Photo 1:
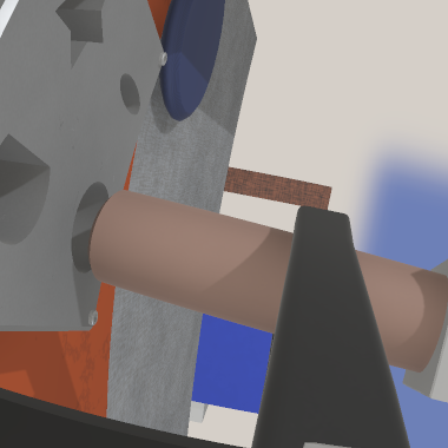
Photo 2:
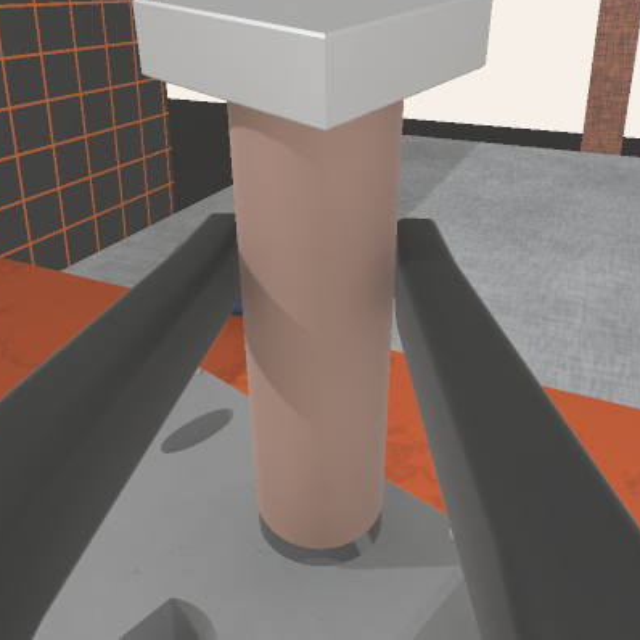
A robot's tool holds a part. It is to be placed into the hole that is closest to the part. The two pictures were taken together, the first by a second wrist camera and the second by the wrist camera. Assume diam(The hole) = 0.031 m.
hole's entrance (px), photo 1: [91, 227]
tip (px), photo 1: [109, 234]
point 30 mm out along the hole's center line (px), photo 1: [175, 243]
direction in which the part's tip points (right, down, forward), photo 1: [-0.96, -0.26, 0.01]
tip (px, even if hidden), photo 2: [319, 496]
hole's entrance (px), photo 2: [320, 514]
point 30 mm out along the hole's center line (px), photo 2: [320, 414]
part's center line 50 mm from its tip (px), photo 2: [318, 332]
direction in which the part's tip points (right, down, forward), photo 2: [0.01, 0.89, 0.46]
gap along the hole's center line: 7.8 mm
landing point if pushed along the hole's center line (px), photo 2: [319, 521]
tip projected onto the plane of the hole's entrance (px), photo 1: [88, 230]

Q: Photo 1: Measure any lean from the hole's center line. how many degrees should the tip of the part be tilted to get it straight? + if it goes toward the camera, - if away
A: +7°

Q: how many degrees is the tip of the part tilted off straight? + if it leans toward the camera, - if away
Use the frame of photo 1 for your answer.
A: -7°

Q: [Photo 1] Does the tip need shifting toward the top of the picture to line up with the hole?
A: yes

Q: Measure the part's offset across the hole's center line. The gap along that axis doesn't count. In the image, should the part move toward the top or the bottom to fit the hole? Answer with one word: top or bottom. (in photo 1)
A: top

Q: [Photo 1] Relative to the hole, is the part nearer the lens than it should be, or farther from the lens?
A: Nearer

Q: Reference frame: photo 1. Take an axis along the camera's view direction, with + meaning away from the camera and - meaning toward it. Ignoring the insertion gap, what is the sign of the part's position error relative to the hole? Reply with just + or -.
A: -

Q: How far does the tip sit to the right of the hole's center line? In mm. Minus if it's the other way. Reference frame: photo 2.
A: -0.1

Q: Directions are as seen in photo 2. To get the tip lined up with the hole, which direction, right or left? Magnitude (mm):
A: right, 0.1 mm

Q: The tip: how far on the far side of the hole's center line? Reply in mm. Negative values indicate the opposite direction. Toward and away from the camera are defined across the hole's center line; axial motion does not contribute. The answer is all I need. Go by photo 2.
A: -2.3
